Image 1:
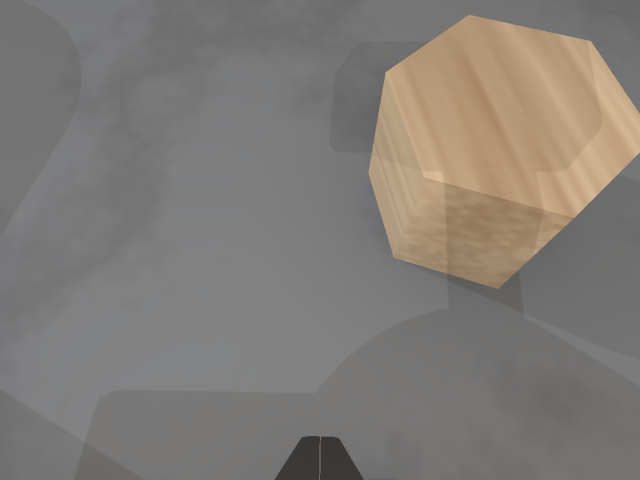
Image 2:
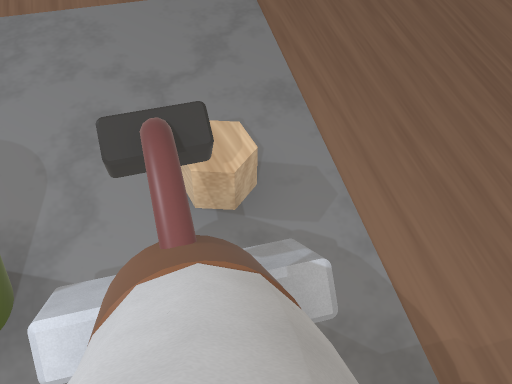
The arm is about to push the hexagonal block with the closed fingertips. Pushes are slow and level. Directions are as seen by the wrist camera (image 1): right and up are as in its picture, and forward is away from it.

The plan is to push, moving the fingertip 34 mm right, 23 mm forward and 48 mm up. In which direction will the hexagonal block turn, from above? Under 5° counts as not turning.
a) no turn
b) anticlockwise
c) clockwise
a

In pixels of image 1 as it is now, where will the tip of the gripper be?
[449, 222]

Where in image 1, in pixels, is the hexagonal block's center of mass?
[484, 158]

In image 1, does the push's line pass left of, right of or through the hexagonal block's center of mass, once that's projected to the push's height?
Through it
